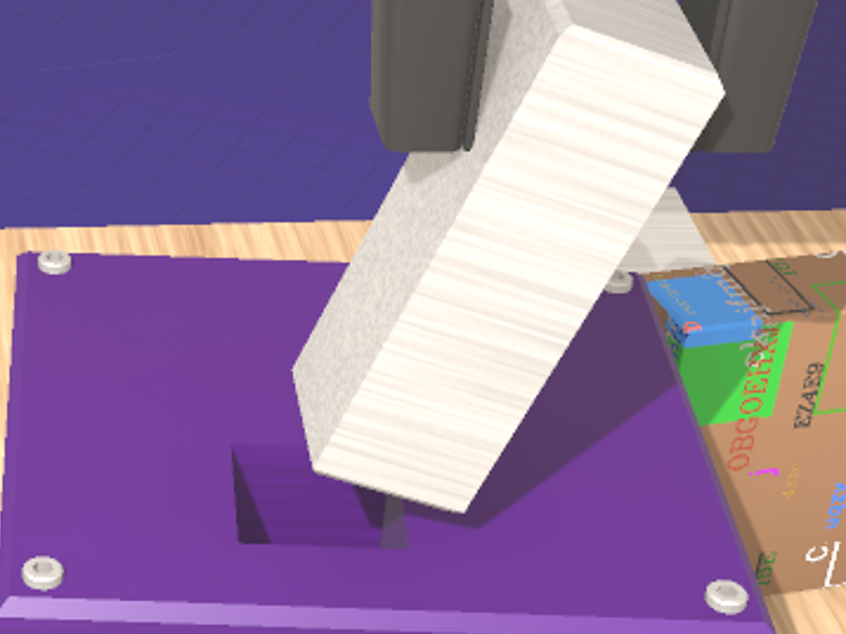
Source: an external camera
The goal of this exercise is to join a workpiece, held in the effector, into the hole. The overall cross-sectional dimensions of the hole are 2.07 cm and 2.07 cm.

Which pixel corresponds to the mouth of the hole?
(317,494)
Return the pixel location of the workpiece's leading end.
(371,447)
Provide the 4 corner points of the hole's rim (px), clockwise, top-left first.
(230,443), (392,449), (410,549), (238,543)
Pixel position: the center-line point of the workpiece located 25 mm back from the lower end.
(466,284)
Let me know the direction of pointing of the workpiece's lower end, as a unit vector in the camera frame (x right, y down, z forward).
[-0.36, 0.77, 0.52]
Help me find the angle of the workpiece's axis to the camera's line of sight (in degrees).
59
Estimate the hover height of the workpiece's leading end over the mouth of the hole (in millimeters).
10
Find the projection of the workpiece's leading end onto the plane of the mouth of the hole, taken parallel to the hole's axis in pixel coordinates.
(363,516)
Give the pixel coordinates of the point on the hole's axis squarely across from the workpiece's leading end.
(325,426)
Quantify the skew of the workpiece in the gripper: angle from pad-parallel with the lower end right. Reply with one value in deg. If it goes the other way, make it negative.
-20
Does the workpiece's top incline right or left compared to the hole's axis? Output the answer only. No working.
right
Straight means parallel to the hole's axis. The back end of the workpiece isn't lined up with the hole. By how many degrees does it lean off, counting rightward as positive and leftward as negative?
+20°
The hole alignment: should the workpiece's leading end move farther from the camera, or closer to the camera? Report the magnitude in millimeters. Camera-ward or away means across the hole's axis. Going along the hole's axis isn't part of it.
3 mm farther
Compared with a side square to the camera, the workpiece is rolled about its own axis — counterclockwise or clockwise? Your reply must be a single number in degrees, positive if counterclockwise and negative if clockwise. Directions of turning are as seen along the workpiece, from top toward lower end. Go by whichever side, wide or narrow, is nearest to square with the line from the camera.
+26
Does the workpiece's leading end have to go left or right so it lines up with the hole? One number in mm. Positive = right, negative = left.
-6
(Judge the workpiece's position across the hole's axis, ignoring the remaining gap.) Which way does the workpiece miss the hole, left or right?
right
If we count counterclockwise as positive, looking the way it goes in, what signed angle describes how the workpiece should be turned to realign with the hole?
-4°
